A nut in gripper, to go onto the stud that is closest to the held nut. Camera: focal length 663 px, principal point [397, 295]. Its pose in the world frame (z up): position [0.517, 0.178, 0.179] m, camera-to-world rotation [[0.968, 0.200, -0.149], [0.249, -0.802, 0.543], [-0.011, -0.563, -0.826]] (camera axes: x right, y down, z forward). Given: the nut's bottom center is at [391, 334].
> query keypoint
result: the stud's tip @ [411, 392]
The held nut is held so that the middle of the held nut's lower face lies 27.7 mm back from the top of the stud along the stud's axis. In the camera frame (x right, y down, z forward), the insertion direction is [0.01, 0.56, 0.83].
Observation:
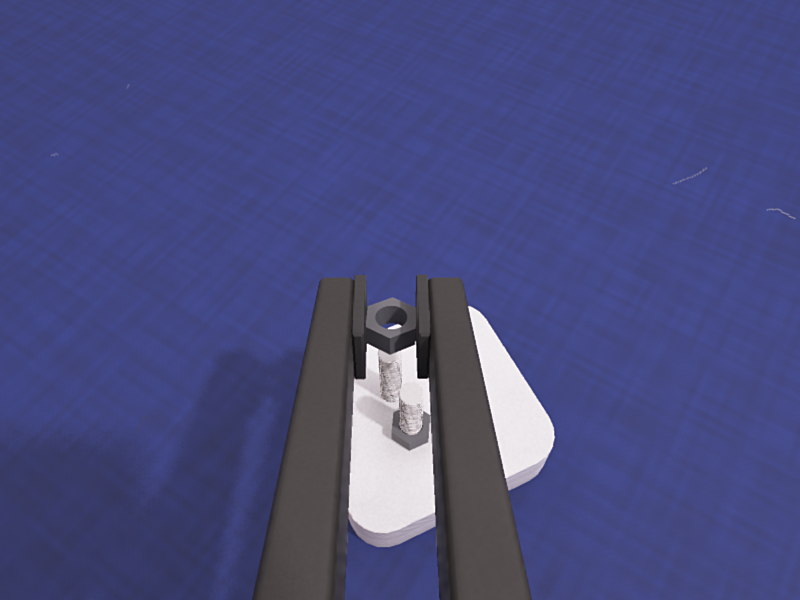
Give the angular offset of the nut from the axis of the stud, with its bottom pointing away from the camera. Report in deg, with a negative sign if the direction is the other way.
-12

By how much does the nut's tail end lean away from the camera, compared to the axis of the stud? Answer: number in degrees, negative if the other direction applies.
12

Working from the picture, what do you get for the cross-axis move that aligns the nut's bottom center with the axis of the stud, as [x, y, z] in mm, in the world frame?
[3.9, 1.7, 0.0]

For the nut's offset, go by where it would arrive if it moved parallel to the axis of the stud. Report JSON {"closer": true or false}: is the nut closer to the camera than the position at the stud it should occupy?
{"closer": true}

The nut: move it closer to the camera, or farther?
Farther

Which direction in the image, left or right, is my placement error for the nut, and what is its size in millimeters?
Left, 4.2 mm

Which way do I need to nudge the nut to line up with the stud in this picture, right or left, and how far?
Right, 4.2 mm

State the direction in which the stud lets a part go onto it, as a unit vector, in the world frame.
[0.00, 0.00, -1.00]

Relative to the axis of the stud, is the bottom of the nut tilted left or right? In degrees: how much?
left, 1 deg
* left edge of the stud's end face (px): [399, 393]
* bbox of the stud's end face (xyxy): [399, 381, 423, 404]
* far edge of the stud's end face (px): [411, 381]
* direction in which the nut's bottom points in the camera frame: [0.00, 0.72, 0.70]
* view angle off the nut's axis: 42 deg
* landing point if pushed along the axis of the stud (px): [393, 395]
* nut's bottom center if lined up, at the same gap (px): [412, 331]
